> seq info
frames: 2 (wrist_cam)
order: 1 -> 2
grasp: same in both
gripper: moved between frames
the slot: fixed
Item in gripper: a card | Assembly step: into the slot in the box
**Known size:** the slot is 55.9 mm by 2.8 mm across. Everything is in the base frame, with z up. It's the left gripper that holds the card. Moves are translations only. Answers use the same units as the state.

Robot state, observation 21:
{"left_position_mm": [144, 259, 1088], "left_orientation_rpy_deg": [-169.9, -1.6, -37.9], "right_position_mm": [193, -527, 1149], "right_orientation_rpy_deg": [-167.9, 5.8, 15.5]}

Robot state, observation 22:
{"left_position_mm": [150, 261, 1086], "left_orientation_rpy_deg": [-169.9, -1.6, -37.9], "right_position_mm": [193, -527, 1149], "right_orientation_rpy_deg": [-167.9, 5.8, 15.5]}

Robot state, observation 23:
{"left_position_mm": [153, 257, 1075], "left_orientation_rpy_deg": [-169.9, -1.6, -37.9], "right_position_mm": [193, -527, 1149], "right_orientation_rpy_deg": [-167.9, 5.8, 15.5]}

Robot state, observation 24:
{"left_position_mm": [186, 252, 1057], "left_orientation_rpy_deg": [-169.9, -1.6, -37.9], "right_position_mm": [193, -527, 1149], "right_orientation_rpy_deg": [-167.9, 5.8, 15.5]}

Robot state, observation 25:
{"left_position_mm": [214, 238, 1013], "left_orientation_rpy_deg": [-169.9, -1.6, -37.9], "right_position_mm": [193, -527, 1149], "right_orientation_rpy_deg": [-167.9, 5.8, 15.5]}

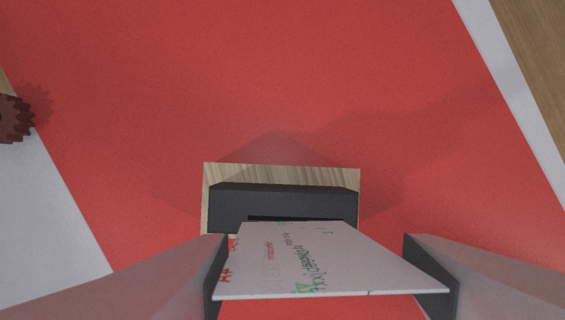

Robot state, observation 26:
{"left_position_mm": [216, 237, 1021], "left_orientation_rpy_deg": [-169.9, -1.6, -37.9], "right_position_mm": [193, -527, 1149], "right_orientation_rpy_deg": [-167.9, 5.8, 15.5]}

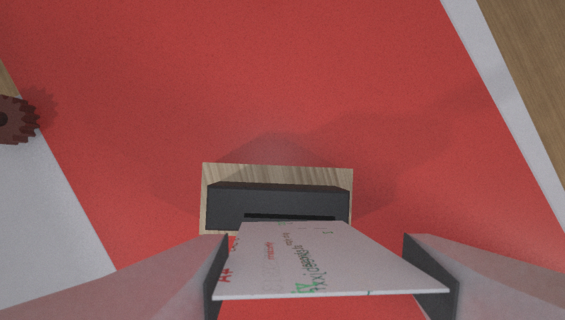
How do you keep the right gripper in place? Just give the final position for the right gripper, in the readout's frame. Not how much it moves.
[193, -527, 1149]
